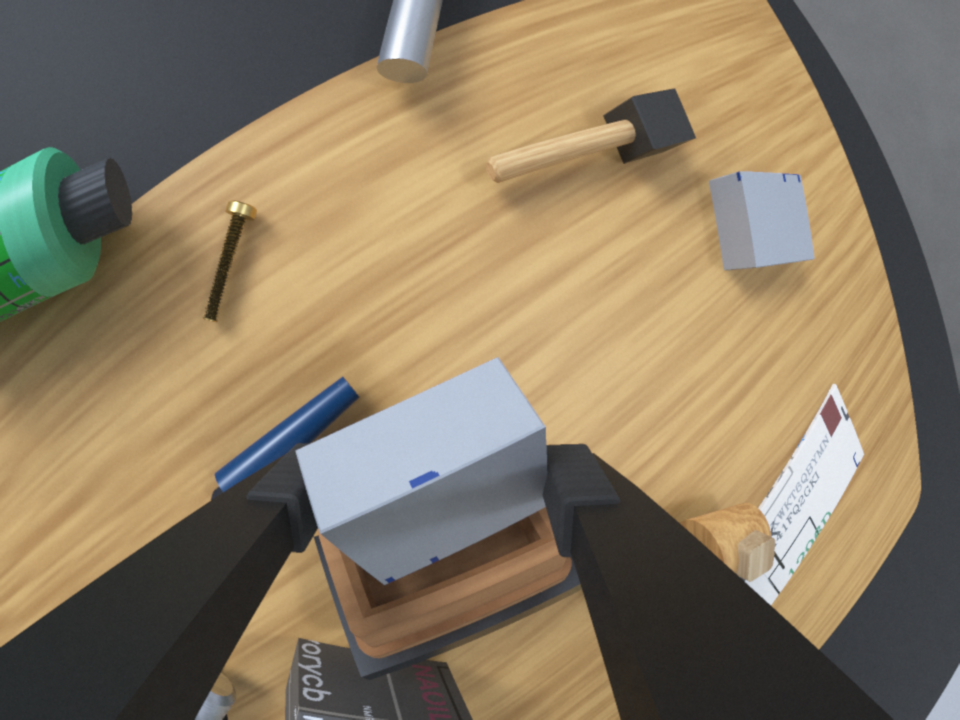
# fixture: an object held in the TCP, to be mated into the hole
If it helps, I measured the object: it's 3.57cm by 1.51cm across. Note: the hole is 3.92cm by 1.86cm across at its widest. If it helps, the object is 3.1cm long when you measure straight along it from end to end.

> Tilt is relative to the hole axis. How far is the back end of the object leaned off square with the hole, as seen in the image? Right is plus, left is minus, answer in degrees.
-7.2°
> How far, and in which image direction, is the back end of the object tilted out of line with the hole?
7.2° to the left
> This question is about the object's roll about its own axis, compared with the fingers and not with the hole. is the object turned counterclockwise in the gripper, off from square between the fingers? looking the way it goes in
yes
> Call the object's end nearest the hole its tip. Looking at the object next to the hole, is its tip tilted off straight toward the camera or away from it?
Its tip is tilted off away from the camera.
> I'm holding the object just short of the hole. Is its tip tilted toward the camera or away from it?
Away from the camera.
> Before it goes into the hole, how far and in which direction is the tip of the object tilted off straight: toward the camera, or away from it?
1.5° away from the camera
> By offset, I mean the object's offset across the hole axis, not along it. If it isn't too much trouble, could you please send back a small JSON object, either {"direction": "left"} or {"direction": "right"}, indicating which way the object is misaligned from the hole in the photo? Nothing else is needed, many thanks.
{"direction": "right"}
